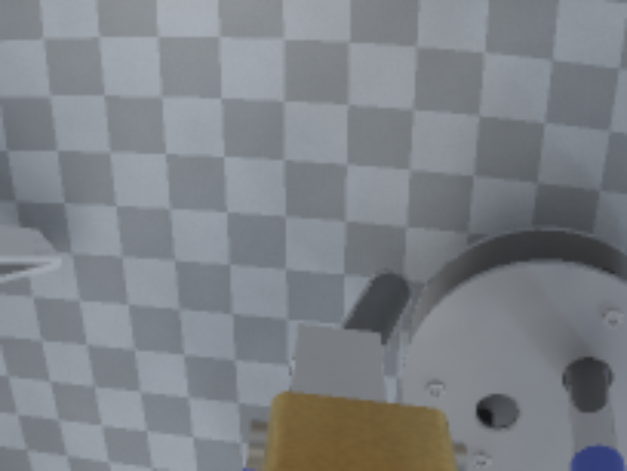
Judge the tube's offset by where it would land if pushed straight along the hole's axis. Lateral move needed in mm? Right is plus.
24 mm

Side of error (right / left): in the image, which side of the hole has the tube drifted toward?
Left

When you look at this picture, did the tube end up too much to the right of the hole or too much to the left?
left

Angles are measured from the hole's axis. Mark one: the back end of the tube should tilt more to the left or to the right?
right

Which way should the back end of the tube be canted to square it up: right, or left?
It should be canted right.

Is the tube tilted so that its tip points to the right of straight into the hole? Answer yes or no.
yes

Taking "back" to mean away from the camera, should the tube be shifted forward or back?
back

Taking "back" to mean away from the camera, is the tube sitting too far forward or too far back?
too far forward

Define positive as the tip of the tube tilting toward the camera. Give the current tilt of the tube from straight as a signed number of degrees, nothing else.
-5

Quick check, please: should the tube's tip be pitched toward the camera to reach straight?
Yes

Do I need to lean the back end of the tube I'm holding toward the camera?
No.
